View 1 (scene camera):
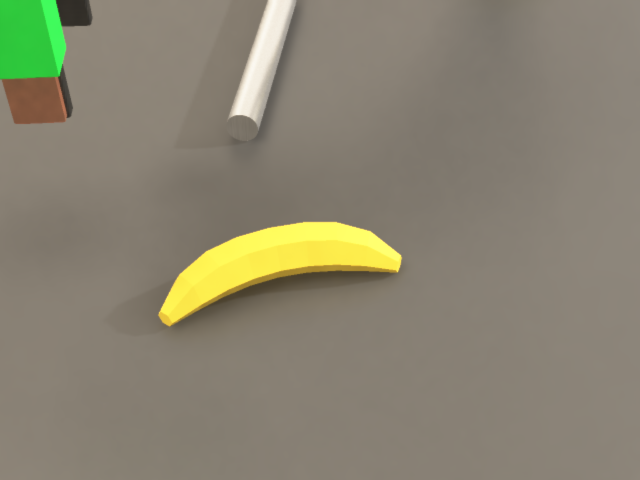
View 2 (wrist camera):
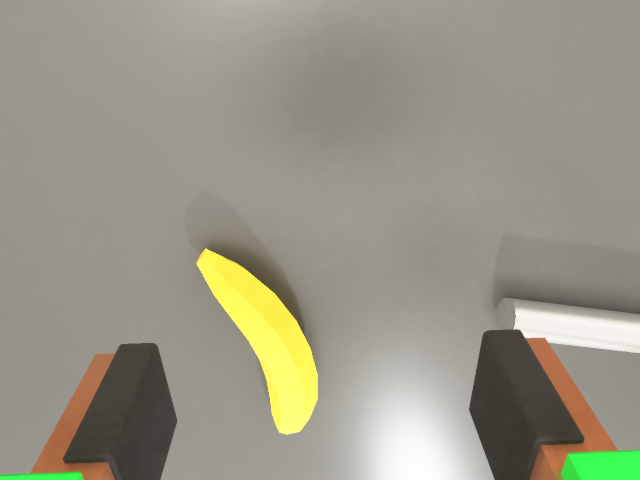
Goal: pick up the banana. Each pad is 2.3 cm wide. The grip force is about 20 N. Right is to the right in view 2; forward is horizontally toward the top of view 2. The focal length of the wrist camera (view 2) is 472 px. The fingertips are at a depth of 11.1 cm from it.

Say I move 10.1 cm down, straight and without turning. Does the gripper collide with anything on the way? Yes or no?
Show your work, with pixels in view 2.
Path of the gripper's tip: (322, 378) to (315, 198)
Height above the table: 13.1 cm to 3.1 cm
Nothing is in the way.
Answer: No
